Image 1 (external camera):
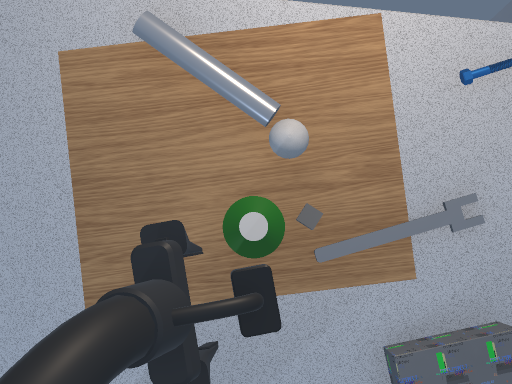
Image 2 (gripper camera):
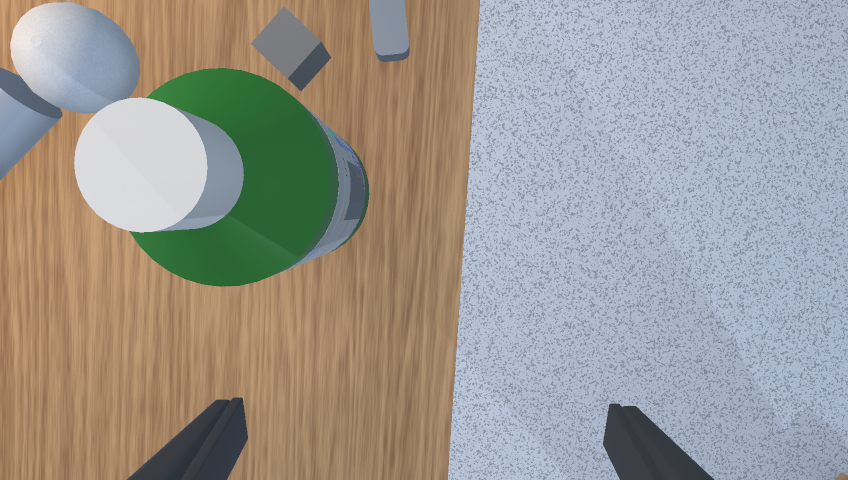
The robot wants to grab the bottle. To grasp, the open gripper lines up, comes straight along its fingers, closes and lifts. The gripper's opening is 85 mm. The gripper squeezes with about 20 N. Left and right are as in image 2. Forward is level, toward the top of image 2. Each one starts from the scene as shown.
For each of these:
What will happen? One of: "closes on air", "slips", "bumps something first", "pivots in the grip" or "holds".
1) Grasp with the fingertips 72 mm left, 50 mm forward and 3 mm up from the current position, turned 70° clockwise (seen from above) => slips
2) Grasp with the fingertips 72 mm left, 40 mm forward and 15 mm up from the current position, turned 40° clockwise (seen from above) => closes on air
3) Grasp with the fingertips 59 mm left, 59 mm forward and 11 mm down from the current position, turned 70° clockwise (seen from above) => holds
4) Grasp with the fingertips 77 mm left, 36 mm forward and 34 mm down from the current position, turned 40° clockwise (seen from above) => slips
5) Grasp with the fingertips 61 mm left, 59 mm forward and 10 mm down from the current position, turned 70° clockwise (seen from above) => holds
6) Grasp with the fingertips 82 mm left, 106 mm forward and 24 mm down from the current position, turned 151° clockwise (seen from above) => closes on air
